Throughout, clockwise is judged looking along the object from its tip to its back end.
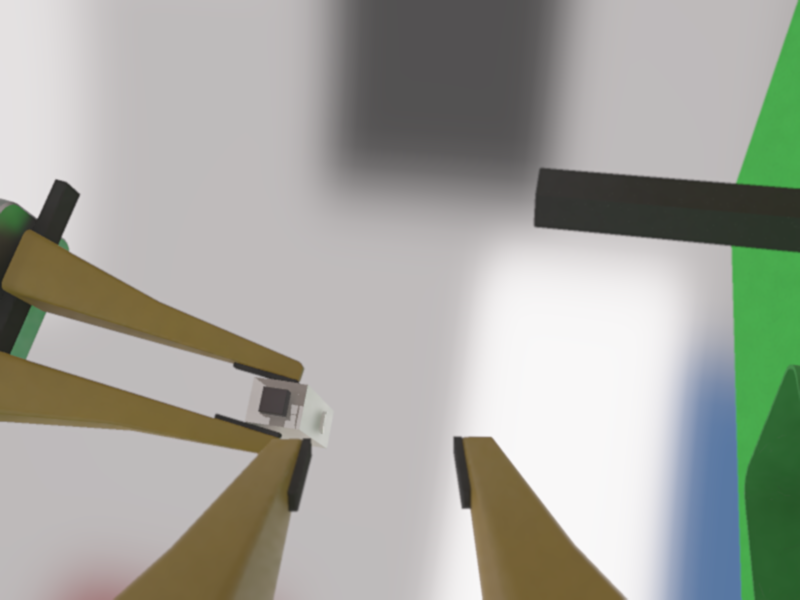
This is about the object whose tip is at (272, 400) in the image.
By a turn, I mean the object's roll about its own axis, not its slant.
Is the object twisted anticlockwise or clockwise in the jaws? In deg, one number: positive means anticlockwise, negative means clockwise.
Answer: 8
